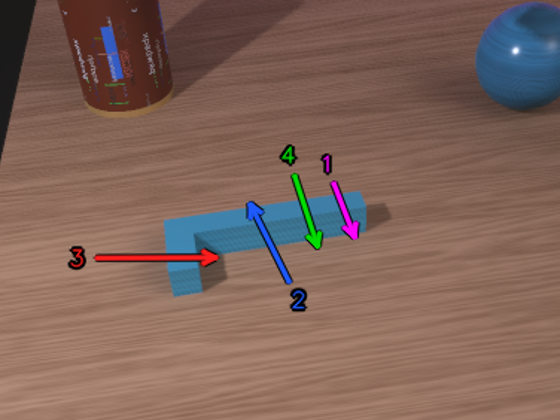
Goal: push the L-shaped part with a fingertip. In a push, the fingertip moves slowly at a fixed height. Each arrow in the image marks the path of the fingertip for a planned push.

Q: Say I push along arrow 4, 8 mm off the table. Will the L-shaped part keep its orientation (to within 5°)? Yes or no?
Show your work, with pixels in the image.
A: The push goes from [294, 175] to [317, 246].
In the image, it goes mostly down.
The center of mass is at [249, 233].
The push's line passes right of the center of mass.
Pushing down, right of the center of mass, turns it clockwise.
Answer: No
